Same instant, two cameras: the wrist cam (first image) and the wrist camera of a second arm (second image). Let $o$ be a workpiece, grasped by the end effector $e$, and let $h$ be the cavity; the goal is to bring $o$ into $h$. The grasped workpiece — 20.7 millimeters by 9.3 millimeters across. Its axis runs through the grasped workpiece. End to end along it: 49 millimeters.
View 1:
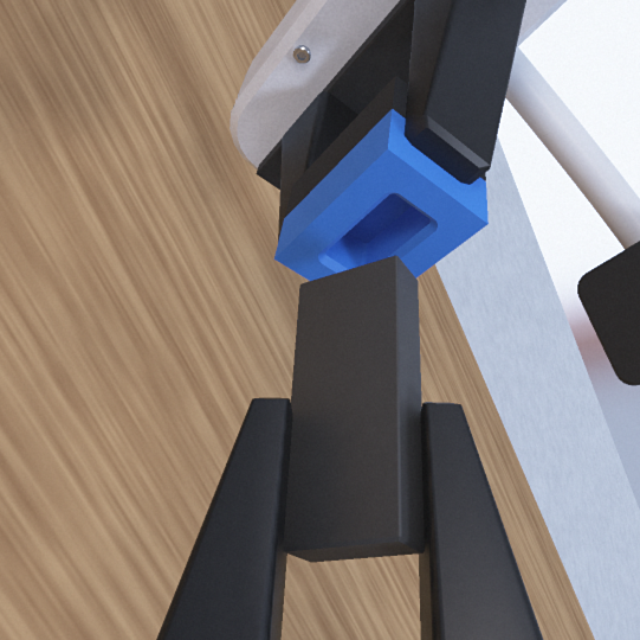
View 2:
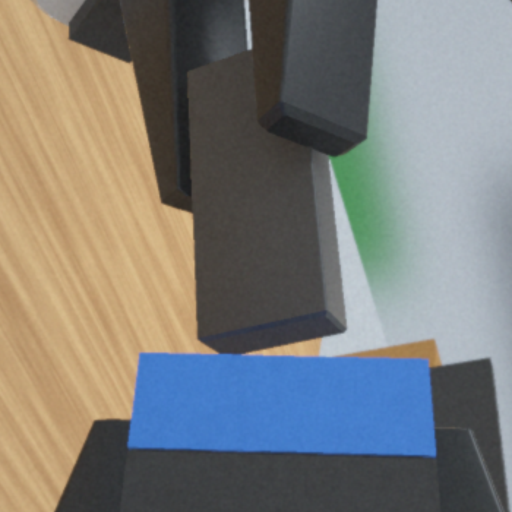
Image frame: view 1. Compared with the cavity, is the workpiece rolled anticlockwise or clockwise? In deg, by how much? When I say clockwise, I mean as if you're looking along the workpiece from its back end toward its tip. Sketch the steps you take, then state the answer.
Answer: Across its tip, its midline runs from (314, 293) to (405, 266)
Matched to the cavity, that would run from (327, 302) to (392, 256)
So it's rolled about 23° clockwise
Final answer: 23 deg clockwise

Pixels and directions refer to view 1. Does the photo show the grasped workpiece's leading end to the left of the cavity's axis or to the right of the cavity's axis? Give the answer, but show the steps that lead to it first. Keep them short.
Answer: Tip at (358, 280), cavity at (375, 242)
Gap along the axis ≈ 10.8 mm
Pushed straight in, it lands at (363, 242)
Its miss has a component of 12.4 px to the left
Scale that way ≈ 5.02 px/mm
Offset = 12.4 / 5.02 = 2.5 mm
Final answer: Left

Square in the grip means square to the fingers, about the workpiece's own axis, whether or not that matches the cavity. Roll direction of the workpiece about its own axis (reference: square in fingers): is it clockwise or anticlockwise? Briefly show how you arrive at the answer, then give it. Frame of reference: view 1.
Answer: Across its tip, its midline runs from (314, 293) to (405, 266)
Square in the fingers, that would run from (306, 279) to (410, 281)
So it's rolled about 29° anticlockwise
Final answer: Anticlockwise

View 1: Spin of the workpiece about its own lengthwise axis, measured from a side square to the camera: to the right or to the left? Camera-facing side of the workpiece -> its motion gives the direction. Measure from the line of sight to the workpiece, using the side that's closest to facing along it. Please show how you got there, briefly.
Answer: Across its tip, its midline runs from (314, 293) to (405, 266)
Square to the camera, that would run from (306, 279) to (410, 281)
So it's rolled about 29° to the left
Final answer: Left

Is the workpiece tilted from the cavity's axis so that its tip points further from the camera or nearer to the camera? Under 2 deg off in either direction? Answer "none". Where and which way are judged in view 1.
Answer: Nearer

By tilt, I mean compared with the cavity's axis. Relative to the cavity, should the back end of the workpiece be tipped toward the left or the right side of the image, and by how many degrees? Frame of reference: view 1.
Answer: Toward the left side, 5 degrees
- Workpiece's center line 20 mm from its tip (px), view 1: (356, 376)
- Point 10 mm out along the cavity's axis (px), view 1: (371, 278)
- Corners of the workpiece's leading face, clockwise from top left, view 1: (302, 283), (395, 254), (414, 278), (324, 303)
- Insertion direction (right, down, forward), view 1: [0.12, -0.75, 0.66]
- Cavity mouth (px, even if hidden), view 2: (281, 398)
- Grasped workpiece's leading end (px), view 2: (272, 338)
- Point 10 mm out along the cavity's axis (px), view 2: (283, 336)
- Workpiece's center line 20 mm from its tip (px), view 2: (263, 218)
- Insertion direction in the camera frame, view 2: [-0.04, 0.85, -0.52]
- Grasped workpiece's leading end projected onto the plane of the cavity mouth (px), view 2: (270, 404)
